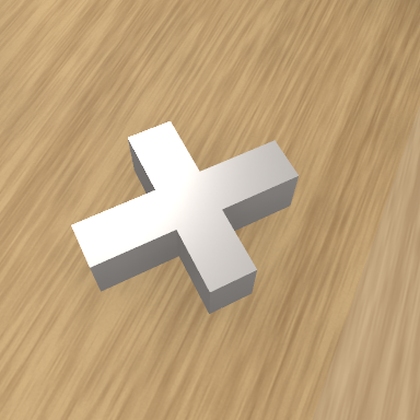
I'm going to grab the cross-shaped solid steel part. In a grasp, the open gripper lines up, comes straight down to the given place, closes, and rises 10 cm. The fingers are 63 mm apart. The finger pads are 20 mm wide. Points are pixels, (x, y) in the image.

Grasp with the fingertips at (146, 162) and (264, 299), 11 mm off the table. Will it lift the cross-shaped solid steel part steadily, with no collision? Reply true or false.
false
